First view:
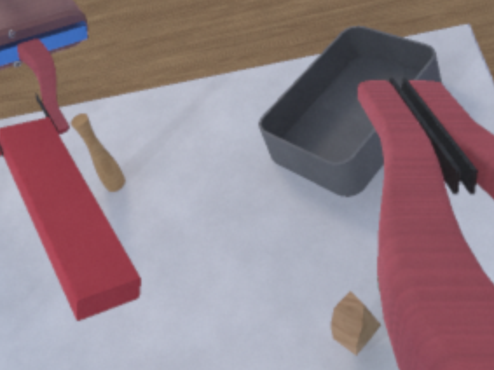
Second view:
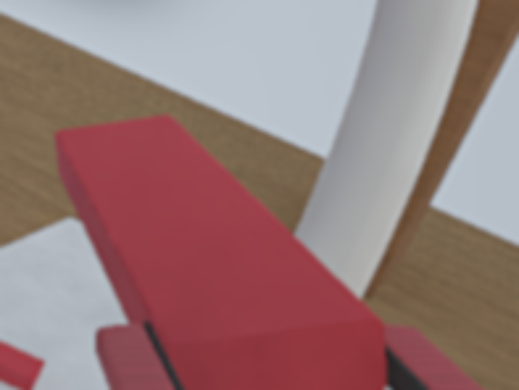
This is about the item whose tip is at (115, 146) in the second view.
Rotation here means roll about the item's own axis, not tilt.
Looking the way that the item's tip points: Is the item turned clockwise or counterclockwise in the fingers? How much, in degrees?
Counterclockwise, 8 deg

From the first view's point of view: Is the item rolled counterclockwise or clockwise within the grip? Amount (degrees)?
Clockwise, 8 deg
